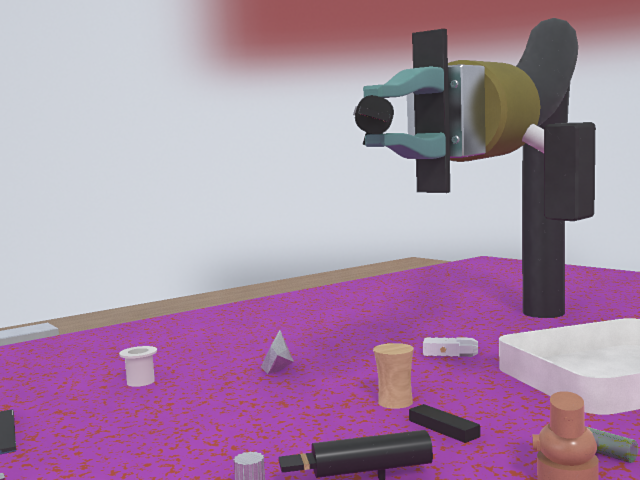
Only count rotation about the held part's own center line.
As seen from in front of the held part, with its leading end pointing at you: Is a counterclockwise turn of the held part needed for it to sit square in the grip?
yes
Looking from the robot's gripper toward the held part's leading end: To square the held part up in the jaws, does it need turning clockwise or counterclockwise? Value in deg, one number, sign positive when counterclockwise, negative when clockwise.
-19
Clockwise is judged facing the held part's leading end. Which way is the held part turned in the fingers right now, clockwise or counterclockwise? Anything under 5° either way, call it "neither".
clockwise
